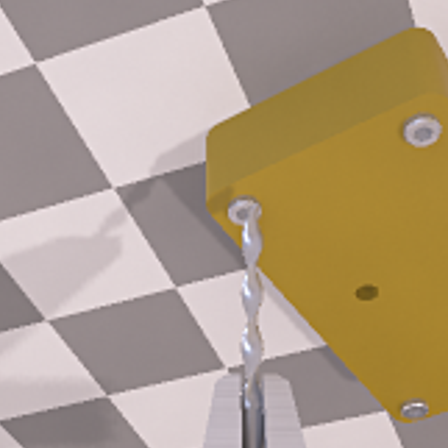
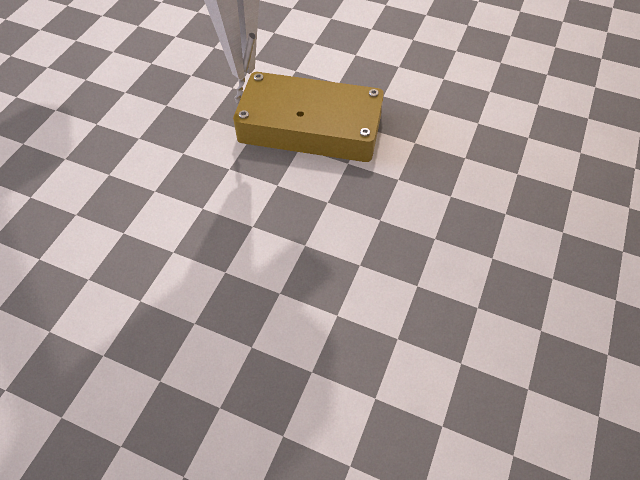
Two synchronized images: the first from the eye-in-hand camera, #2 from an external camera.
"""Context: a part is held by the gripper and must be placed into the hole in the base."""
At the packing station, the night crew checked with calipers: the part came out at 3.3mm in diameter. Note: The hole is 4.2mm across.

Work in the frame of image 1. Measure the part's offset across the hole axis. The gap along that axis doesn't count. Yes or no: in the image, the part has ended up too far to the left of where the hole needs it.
Yes

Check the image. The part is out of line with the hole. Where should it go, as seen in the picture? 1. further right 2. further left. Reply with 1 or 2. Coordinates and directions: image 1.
1

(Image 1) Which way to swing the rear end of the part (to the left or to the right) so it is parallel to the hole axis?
Right

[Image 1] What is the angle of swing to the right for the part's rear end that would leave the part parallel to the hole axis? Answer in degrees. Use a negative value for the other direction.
+4

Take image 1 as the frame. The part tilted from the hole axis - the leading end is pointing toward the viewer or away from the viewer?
Toward

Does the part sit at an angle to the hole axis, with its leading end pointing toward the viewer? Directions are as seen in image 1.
Yes

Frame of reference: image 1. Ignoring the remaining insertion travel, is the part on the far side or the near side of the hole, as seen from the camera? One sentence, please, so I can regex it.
It is on the near side.

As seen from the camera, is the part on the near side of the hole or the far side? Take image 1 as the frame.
near
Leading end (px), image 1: (252,207)
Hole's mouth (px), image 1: (367,293)
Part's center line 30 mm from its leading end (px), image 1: (252,399)
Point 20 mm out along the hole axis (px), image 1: (379,384)
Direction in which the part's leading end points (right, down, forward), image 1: [0.02, -0.95, 0.31]
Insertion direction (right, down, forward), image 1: [0.00, -0.76, 0.65]
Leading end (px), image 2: (236,101)
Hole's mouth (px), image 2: (300,114)
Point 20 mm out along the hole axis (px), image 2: (299,85)
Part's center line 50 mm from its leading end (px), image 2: (249,45)
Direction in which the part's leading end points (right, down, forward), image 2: [-0.26, 0.28, 0.93]
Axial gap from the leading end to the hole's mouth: 6.1 mm
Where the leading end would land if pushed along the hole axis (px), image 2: (238,109)
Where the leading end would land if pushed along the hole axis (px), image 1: (251,180)

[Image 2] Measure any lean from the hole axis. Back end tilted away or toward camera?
toward

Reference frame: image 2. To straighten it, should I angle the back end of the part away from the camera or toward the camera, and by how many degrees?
Away from the camera, 18 degrees
